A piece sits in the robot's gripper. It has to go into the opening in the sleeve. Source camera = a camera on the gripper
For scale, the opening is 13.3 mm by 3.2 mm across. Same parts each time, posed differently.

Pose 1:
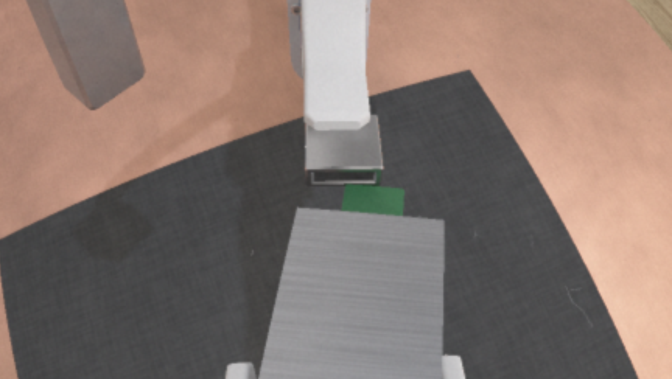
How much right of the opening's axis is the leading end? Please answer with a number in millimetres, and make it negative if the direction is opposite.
6.5

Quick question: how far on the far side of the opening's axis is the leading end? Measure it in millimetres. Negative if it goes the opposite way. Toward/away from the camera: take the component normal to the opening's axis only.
3.7

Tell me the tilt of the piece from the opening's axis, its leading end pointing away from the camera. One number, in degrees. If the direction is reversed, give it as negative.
7

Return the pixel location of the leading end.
(374, 190)

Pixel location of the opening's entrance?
(344, 177)

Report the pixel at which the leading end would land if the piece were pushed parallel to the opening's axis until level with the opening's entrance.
(374, 186)

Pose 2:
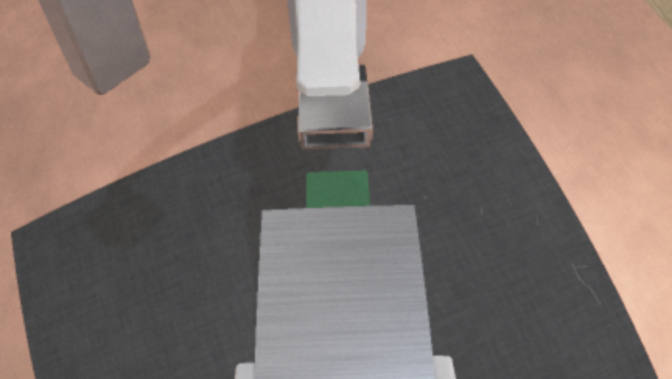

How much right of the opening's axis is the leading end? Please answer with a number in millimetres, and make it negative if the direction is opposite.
0.0

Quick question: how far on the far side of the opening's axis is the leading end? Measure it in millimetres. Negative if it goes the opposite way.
0.0

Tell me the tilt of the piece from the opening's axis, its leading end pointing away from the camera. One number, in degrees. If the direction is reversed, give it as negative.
0

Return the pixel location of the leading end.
(337, 175)

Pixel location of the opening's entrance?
(335, 139)

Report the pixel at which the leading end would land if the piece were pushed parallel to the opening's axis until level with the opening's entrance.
(335, 139)

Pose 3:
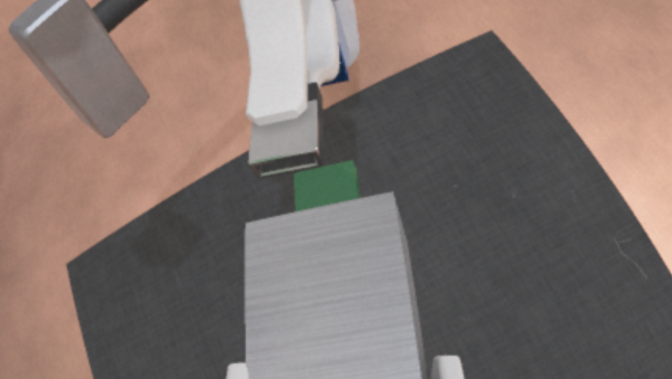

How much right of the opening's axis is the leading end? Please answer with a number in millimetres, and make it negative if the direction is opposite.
8.5

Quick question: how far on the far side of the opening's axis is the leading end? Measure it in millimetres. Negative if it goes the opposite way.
-7.3

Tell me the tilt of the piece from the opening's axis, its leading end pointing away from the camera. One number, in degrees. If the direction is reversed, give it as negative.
-1

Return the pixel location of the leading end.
(325, 170)

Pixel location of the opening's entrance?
(286, 165)

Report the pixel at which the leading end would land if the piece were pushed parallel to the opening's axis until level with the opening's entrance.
(324, 143)

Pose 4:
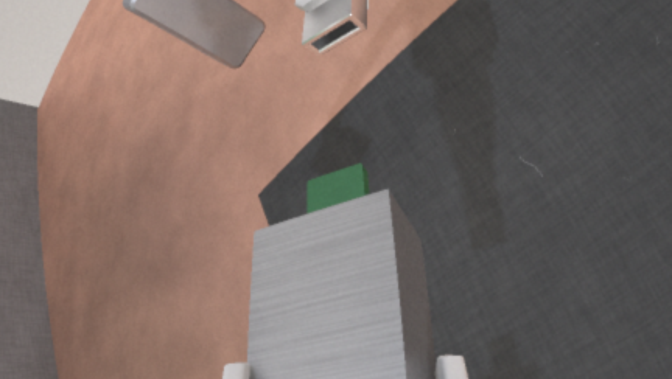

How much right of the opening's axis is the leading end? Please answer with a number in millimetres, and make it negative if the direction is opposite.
2.1

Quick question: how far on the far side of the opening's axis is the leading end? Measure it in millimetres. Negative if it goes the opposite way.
2.3

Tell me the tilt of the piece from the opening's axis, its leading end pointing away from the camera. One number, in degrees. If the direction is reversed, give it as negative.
10

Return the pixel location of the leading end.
(337, 175)

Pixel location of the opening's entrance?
(333, 36)

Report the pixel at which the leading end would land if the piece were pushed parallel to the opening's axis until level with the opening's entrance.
(341, 43)
